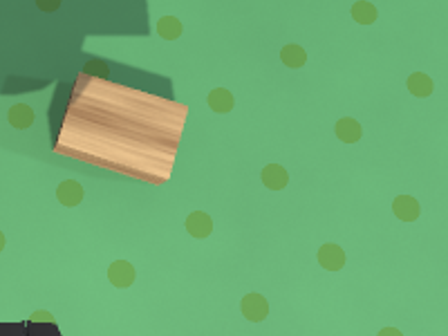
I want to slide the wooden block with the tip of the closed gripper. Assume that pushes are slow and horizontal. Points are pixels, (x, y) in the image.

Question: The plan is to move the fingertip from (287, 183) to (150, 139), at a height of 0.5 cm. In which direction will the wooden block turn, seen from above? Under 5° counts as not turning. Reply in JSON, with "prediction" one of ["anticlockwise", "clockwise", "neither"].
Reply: {"prediction": "neither"}
